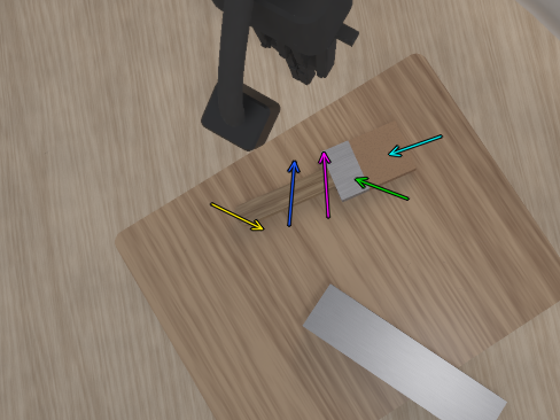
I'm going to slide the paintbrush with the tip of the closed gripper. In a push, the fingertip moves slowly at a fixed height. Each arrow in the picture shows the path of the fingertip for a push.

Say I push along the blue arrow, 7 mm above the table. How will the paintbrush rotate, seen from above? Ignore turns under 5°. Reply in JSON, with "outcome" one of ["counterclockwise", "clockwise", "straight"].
{"outcome": "clockwise"}

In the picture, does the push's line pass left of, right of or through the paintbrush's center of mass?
Left of it

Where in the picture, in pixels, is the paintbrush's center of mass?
(337, 175)

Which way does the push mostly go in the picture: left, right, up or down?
up

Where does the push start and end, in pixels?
From (289, 225) to (294, 162)
